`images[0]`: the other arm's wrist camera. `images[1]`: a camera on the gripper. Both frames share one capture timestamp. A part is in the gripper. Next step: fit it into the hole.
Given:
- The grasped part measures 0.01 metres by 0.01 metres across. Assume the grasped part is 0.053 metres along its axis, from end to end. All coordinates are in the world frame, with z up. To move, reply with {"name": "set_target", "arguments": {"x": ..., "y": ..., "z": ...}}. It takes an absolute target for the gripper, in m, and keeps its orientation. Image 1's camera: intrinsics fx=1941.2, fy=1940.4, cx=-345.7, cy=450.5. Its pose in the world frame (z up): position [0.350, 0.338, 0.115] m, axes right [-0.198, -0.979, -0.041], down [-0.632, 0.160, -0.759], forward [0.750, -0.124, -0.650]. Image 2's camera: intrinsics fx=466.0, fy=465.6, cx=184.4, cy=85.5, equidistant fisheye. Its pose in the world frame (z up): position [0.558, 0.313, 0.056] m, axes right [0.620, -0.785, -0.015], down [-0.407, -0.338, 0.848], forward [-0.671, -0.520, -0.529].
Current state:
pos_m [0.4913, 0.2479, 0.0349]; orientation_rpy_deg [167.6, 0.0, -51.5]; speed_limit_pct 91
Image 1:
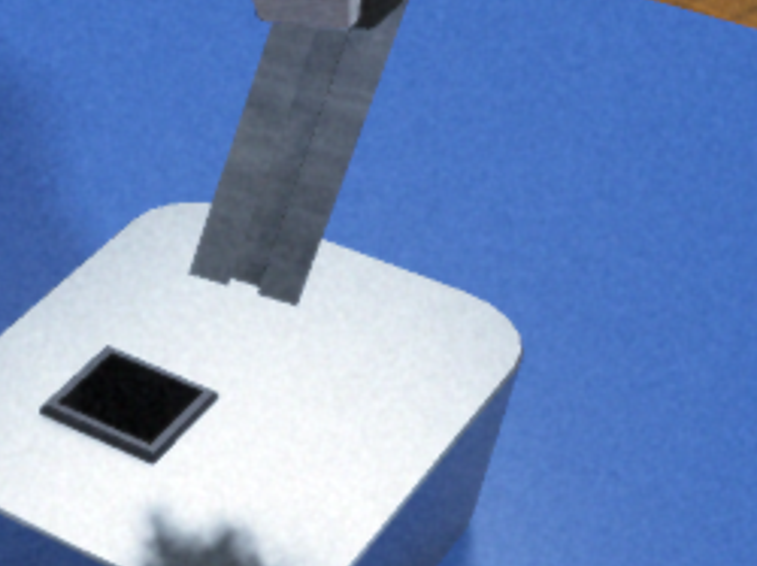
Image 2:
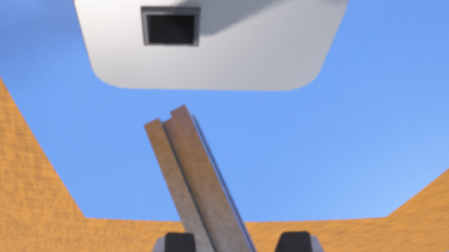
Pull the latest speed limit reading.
91%
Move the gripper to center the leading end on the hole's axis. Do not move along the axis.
{"name": "set_target", "arguments": {"x": 0.4983, "y": 0.2541, "z": 0.0349}}
